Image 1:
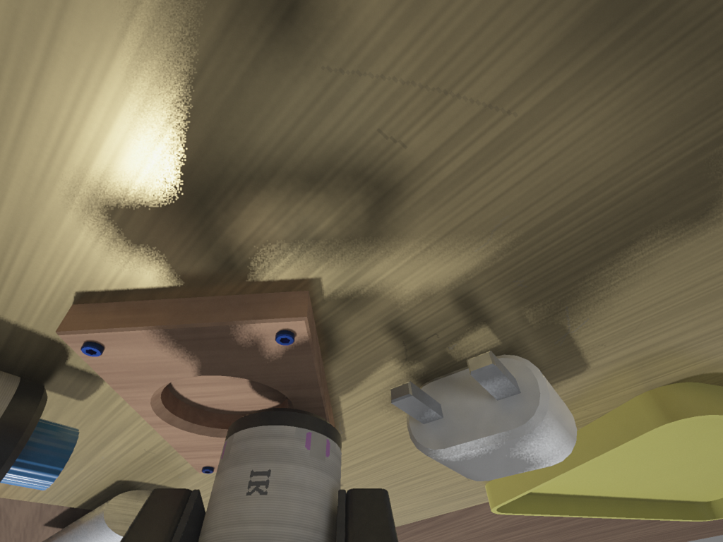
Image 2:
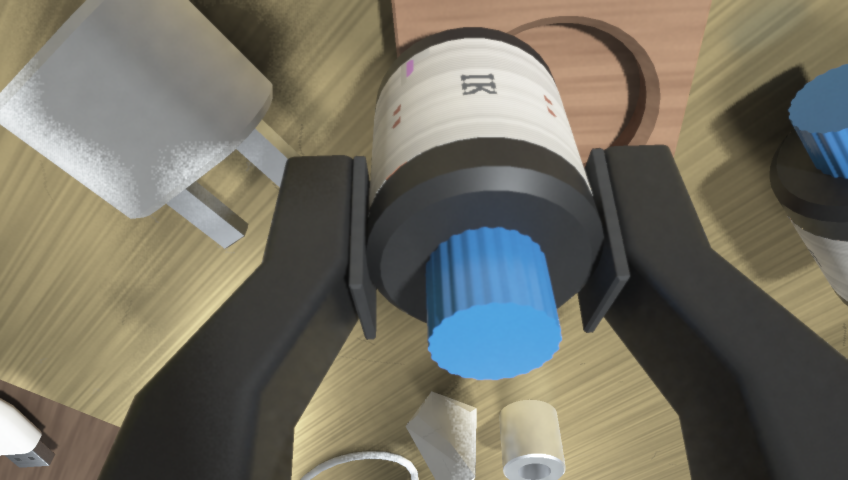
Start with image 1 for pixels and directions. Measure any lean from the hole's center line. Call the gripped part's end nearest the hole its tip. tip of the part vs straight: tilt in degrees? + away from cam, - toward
+3°

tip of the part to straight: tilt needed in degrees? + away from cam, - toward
-3°

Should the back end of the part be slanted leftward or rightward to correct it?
It should be slanted rightward.

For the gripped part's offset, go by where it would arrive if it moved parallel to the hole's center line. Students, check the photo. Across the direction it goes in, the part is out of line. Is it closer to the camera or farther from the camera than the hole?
Farther

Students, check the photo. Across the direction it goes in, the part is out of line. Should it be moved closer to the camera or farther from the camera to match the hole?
Closer

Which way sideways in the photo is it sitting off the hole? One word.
right
